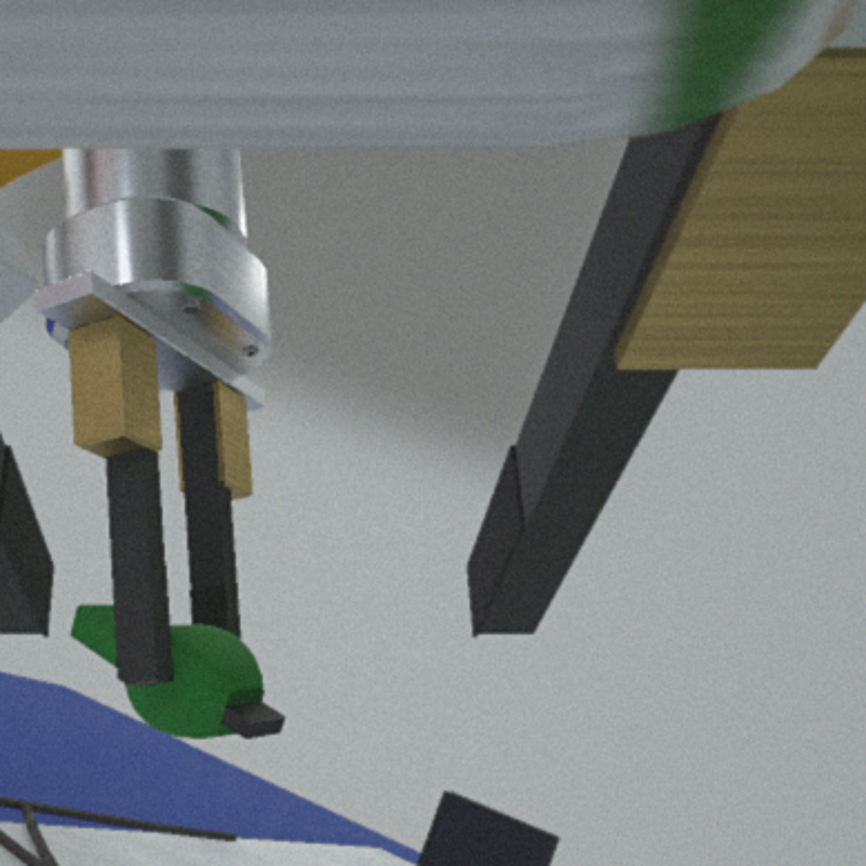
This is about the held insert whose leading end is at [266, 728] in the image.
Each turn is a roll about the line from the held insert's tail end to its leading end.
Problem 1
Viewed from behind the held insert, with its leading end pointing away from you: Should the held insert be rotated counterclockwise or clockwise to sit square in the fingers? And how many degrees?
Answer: counterclockwise, 14.1°
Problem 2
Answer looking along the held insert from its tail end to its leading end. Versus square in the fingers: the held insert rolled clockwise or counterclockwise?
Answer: clockwise
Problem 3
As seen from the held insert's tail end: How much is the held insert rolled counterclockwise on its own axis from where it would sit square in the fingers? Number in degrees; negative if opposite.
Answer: -14.1
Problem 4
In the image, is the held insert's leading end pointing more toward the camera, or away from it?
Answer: toward
